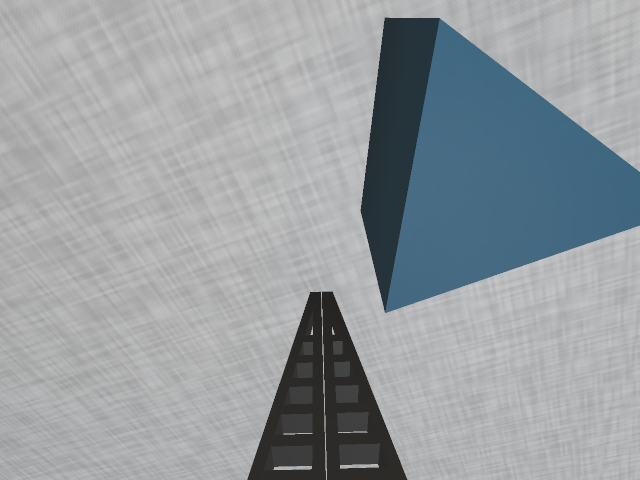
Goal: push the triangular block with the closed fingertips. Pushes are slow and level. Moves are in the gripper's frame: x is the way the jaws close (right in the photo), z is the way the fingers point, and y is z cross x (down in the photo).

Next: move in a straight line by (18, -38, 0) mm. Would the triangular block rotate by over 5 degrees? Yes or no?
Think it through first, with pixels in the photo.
The push goes from (321, 298) to (393, 173).
In the photo, it goes mostly up.
The center of mass is at (457, 155). Projected to the push's height, it's at (438, 136).
The push's line passes left of the center of mass.
Pushing up, left of the center of mass, turns it clockwise.
Answer: Yes
